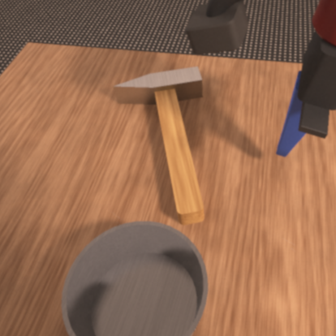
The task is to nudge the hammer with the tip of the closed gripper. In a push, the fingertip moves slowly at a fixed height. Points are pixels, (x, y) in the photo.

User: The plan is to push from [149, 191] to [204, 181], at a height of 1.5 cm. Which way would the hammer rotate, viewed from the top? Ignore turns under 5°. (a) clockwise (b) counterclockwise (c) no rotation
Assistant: b
